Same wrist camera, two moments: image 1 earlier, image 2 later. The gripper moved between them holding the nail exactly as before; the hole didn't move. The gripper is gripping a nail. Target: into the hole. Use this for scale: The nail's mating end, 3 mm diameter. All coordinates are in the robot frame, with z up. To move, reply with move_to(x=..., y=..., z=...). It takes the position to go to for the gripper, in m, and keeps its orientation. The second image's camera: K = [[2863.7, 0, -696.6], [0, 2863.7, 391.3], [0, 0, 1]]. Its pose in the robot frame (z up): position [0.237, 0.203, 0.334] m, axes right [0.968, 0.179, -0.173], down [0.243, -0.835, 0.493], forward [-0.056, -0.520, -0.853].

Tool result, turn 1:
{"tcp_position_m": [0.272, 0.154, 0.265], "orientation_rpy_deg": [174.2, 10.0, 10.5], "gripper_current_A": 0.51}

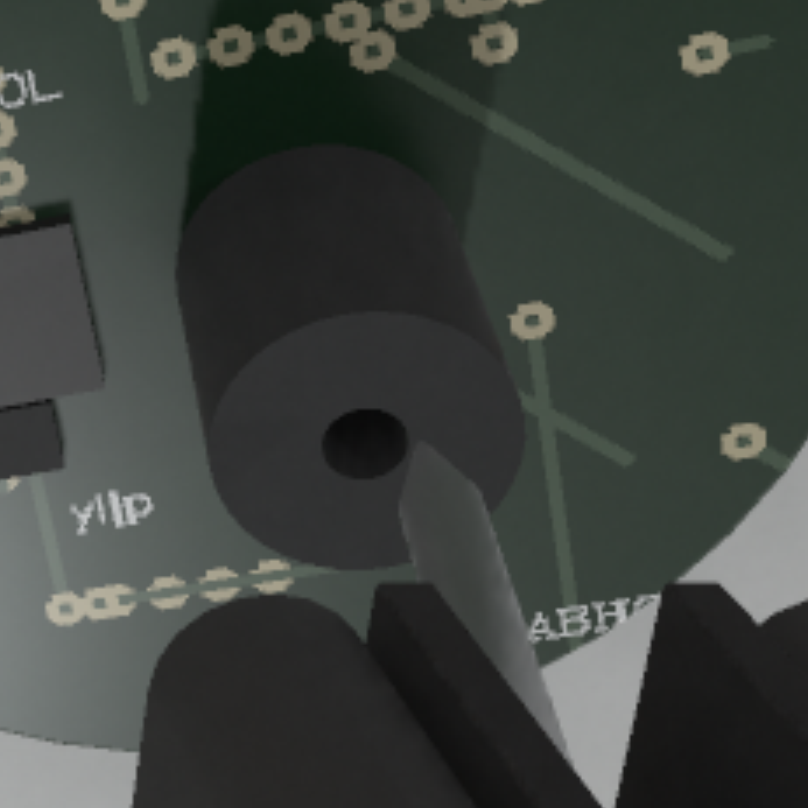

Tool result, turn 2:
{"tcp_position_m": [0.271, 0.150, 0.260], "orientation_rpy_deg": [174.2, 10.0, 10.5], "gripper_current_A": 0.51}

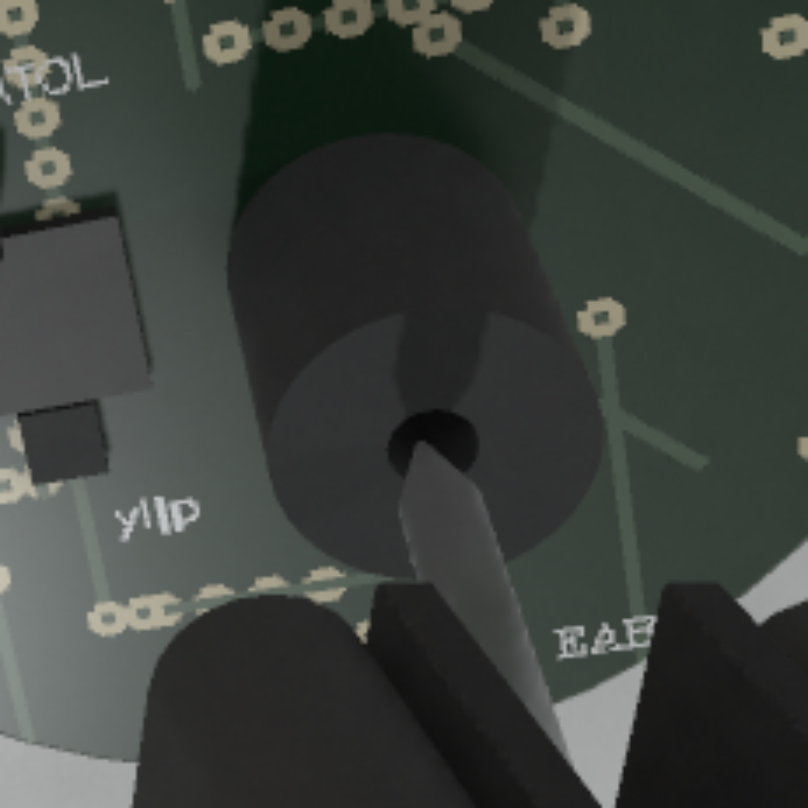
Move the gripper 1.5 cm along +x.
move_to(x=0.286, y=0.150, z=0.260)
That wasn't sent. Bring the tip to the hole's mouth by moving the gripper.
move_to(x=0.272, y=0.150, z=0.260)
